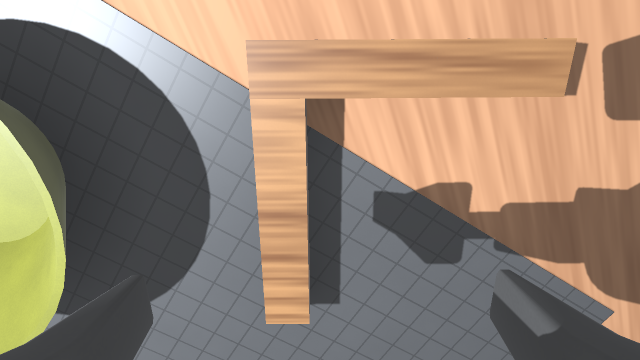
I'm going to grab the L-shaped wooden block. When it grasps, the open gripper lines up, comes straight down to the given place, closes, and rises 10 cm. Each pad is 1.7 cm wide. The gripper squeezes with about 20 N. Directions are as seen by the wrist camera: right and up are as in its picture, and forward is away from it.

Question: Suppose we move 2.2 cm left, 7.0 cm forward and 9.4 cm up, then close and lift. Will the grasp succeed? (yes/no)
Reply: no

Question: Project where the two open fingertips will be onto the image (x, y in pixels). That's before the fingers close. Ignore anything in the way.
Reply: [171, 53] and [379, 50]

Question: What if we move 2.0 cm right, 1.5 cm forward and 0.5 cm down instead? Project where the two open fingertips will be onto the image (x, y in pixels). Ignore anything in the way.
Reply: [230, 300] and [532, 295]

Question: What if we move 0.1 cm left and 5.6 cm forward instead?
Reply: [206, 257] and [431, 254]

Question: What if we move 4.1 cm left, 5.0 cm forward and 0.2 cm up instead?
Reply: [107, 254] and [340, 251]

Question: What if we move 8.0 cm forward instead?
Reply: [222, 247] and [418, 244]
